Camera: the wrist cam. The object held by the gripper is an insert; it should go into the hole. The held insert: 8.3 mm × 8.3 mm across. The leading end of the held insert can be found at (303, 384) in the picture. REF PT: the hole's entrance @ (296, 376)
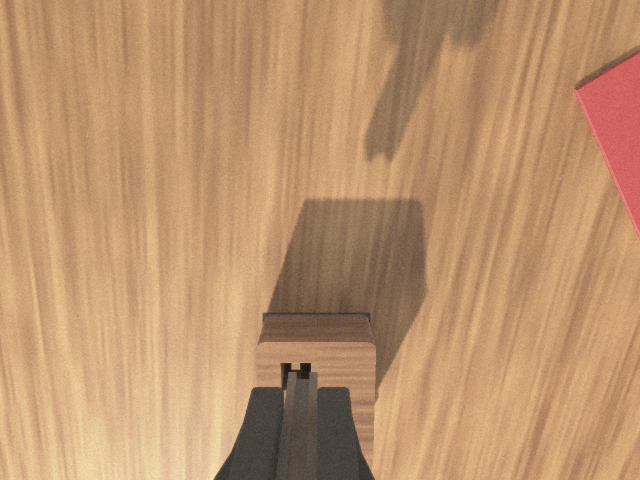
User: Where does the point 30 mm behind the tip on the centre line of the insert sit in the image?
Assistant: (299, 452)

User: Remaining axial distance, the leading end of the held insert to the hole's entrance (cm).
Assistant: 1.14 cm

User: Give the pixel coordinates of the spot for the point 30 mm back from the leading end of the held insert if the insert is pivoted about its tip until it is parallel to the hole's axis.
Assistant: (298, 449)

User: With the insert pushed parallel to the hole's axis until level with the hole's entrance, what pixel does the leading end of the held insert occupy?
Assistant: (304, 366)

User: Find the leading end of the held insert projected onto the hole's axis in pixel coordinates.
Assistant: (294, 395)

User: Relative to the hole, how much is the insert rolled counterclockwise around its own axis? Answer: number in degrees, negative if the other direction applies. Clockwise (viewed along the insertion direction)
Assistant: 0

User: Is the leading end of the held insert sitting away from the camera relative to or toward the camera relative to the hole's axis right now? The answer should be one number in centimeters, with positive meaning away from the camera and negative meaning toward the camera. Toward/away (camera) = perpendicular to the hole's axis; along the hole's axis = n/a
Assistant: -0.39

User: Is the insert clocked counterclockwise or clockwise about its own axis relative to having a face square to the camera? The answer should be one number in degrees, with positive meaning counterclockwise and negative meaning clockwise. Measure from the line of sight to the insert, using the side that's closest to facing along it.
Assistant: +4

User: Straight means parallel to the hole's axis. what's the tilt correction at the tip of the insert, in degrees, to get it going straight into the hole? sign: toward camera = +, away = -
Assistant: -2°

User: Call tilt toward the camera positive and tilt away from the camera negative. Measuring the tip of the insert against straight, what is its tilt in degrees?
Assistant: +2°

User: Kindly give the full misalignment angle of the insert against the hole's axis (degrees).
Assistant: 2°
